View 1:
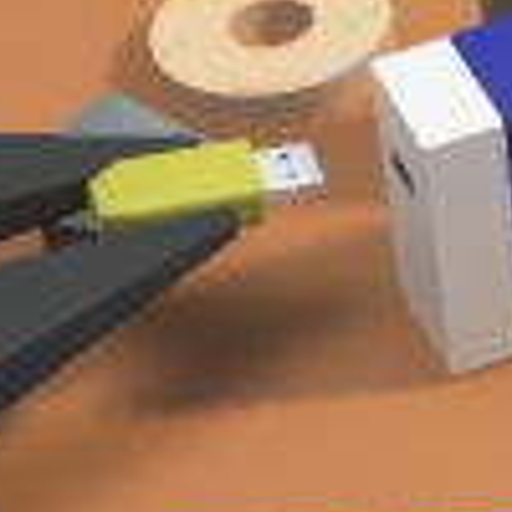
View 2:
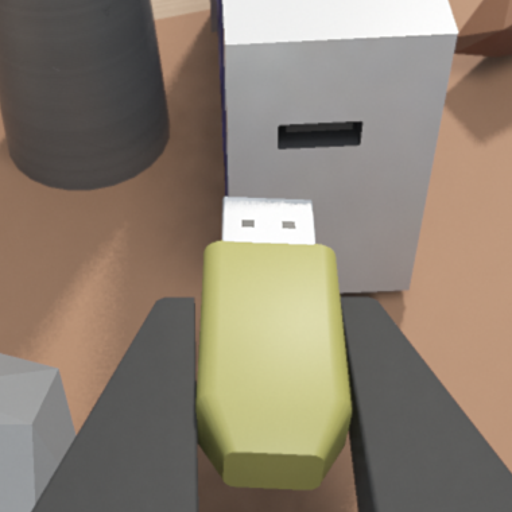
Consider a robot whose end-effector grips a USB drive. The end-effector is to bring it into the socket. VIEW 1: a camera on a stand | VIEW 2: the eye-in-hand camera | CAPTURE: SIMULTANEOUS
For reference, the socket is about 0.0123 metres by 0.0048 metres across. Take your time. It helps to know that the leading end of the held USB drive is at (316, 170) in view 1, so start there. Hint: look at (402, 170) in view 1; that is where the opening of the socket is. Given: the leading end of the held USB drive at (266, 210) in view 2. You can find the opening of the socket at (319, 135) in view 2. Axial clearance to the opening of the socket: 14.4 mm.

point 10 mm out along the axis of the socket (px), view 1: (352, 186)
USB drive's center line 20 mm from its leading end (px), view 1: (214, 188)
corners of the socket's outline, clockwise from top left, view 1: (390, 143), (411, 178), (414, 199), (392, 163)
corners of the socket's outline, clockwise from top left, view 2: (277, 124), (363, 120), (360, 145), (277, 149)
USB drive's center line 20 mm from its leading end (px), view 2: (269, 313)
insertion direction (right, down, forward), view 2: [0.00, -0.75, 0.66]
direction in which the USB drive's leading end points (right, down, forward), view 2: [0.05, -0.68, 0.74]
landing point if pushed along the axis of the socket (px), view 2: (260, 140)
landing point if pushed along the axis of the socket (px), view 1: (387, 148)
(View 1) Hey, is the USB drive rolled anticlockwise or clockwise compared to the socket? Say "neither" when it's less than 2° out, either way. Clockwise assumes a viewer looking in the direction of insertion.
clockwise
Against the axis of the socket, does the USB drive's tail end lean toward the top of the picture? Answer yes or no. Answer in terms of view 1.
yes
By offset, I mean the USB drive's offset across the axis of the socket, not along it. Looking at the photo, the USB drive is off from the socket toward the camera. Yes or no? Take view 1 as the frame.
No
